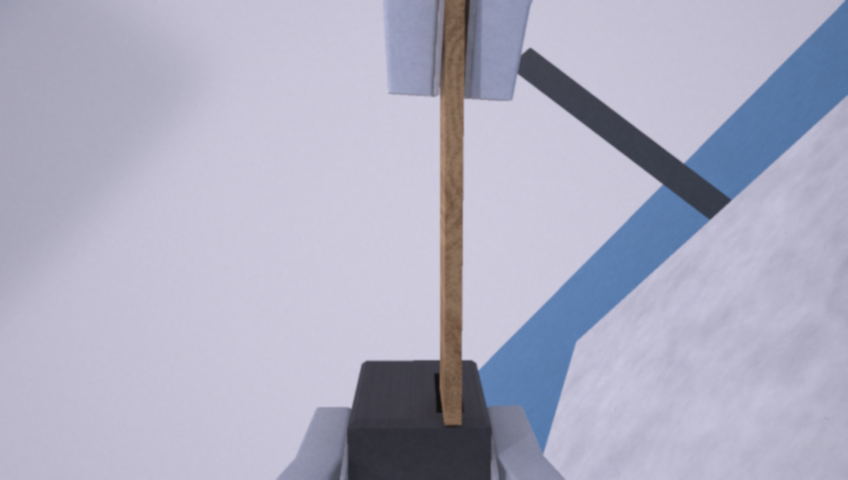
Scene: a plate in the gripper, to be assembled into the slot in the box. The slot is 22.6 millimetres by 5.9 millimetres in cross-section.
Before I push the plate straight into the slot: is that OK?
No. Move the plate 8 mm farther from the camera. Then push it straight in.

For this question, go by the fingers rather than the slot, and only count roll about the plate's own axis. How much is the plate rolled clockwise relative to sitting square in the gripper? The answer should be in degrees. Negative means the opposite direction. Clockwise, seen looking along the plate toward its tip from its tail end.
2

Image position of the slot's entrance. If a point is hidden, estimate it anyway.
(448, 391)

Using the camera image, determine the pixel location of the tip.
(449, 404)

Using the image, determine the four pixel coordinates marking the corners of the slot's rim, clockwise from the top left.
(434, 372), (457, 372), (463, 412), (437, 412)

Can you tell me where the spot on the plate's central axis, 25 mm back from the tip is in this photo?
(450, 297)

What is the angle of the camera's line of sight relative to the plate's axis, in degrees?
65

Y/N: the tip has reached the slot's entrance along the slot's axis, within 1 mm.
yes

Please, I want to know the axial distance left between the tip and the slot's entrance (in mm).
0

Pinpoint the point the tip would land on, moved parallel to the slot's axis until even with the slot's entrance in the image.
(449, 405)

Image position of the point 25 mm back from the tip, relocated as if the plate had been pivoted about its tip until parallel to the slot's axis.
(450, 297)

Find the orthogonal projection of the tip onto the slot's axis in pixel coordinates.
(448, 390)
